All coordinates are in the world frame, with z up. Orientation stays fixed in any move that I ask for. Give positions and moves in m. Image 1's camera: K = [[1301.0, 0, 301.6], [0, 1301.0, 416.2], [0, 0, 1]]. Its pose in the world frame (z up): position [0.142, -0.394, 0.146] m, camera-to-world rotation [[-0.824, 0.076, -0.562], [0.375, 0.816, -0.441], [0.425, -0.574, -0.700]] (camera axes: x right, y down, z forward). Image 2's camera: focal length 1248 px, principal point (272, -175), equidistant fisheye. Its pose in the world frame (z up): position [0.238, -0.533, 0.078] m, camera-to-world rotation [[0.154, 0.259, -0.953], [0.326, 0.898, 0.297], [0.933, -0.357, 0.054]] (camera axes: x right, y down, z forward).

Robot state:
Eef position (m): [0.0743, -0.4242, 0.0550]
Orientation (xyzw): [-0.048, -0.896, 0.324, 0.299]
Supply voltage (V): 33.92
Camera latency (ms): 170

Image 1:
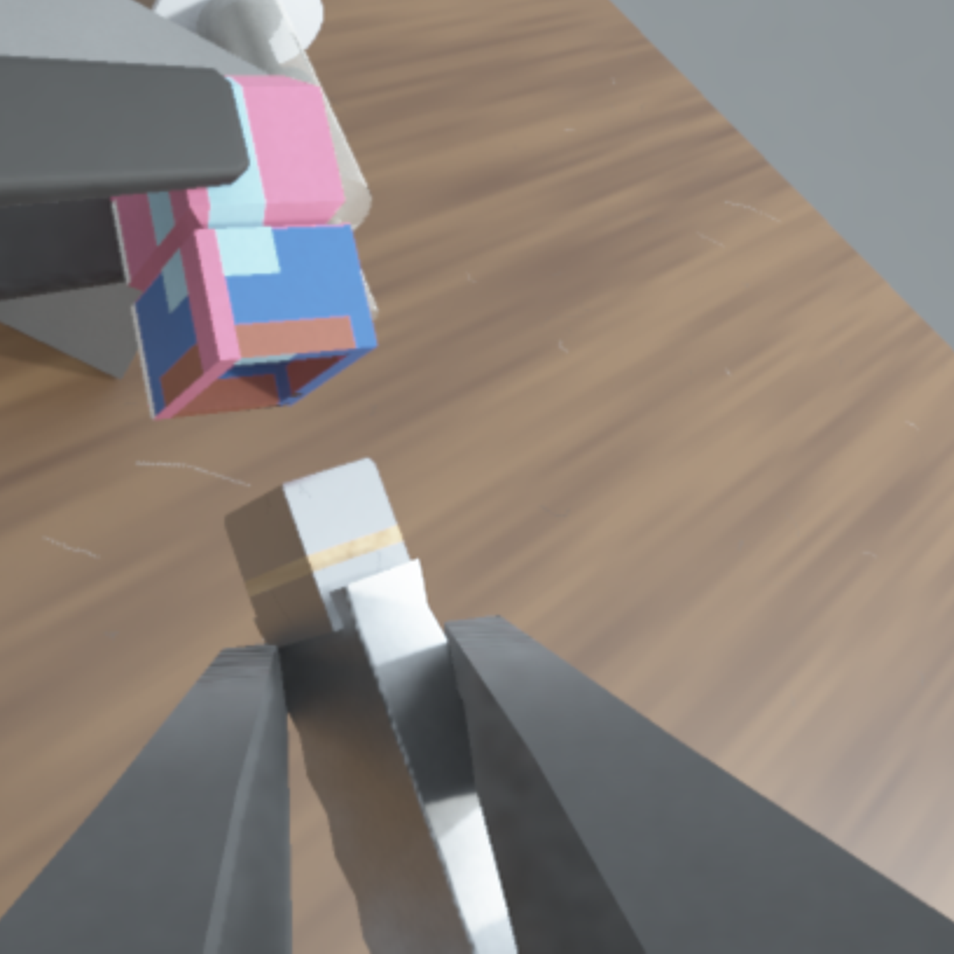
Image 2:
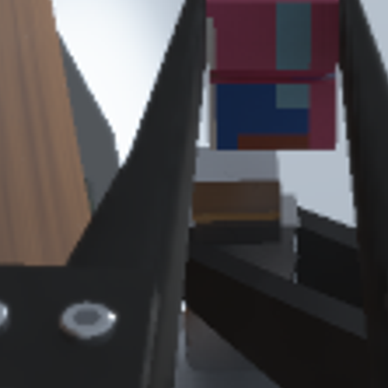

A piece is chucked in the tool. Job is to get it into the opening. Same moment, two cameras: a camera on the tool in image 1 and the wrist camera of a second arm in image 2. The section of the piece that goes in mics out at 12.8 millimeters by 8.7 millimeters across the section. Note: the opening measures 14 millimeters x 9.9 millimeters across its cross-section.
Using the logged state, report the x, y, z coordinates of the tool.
[0.0743, -0.4242, 0.0550]
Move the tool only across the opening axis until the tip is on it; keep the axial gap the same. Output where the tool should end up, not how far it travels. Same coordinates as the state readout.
[0.0788, -0.4227, 0.0595]
